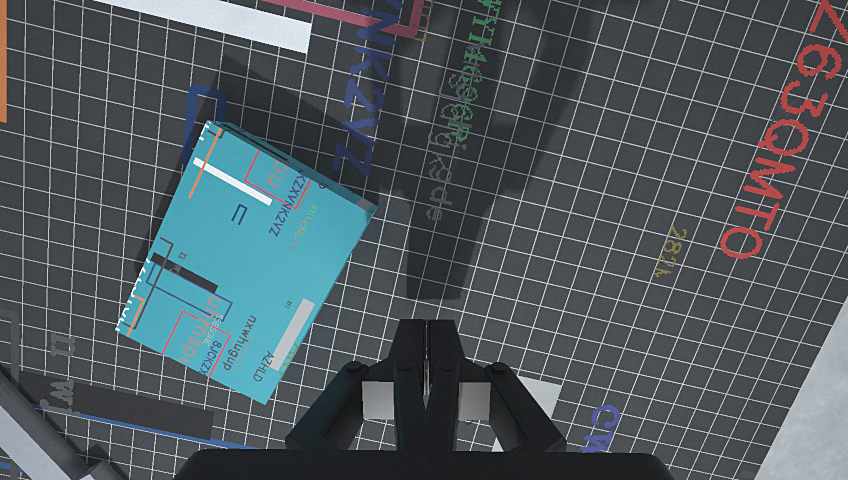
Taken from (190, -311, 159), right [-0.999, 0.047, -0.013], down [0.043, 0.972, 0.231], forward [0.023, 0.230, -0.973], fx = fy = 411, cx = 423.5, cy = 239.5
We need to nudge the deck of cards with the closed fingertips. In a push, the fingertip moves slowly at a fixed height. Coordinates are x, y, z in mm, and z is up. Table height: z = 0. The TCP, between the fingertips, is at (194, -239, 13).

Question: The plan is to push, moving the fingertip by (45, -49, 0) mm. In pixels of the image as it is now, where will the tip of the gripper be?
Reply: (297, 213)

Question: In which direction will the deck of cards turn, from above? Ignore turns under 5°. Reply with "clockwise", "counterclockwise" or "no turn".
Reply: counterclockwise

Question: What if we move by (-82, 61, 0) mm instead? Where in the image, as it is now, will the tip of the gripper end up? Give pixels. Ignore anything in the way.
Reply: (630, 460)

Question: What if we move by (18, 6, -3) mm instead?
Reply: (382, 345)

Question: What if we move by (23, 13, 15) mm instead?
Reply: (365, 387)
